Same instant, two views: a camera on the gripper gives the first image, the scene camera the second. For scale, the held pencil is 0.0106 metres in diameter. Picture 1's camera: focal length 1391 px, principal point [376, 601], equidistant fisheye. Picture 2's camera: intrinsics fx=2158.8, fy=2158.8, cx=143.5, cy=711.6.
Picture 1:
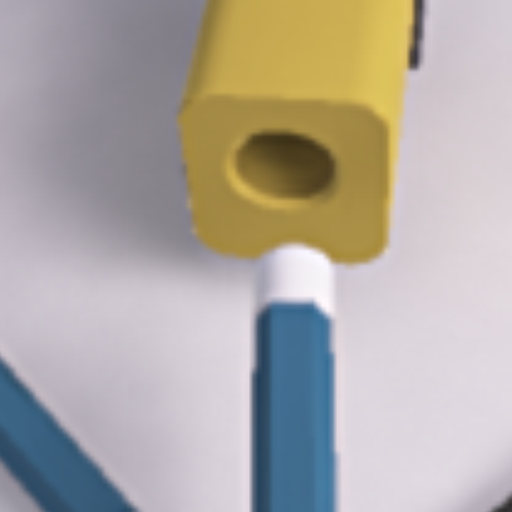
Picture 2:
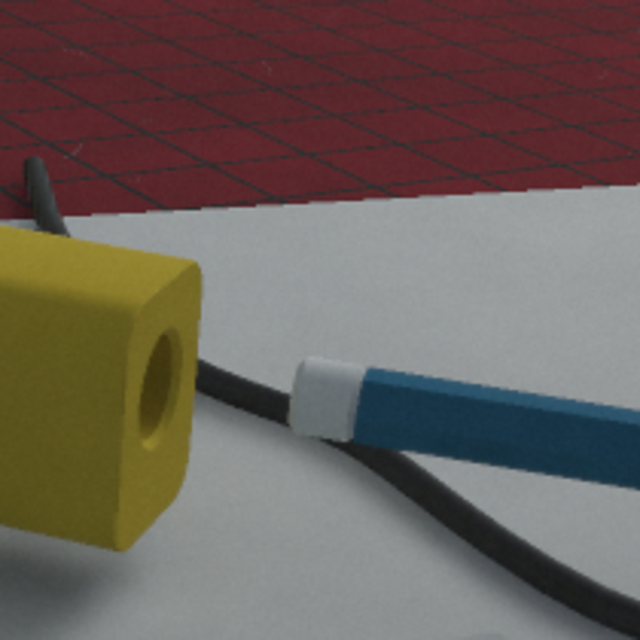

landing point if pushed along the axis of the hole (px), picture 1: [308, 165]
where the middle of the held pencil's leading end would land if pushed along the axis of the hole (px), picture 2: [170, 369]
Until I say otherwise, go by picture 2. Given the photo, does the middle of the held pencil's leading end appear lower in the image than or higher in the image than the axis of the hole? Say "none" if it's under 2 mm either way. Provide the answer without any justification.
higher
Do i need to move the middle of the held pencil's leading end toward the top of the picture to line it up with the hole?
no
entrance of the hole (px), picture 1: [283, 171]
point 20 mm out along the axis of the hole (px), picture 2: [297, 416]
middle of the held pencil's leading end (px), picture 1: [292, 265]
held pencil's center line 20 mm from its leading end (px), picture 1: [293, 389]
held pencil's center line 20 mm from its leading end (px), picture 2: [439, 417]
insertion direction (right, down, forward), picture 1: [0.09, -0.91, 0.41]
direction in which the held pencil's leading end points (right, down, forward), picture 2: [-0.97, -0.19, 0.17]
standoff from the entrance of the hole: 18.3 mm
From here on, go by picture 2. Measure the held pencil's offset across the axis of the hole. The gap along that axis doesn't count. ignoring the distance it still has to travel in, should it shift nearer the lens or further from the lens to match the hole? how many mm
nearer the lens, 2.7 mm
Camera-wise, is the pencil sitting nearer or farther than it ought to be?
farther
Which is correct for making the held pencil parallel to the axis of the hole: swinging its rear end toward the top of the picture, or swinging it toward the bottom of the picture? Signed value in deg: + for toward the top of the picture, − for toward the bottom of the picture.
-2
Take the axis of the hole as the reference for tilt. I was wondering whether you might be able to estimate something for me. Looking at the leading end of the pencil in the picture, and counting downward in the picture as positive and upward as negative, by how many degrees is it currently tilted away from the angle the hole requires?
+2°
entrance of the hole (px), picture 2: [161, 389]
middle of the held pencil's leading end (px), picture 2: [295, 394]
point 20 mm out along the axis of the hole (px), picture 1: [265, 280]
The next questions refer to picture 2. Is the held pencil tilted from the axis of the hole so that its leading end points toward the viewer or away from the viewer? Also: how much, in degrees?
7° toward
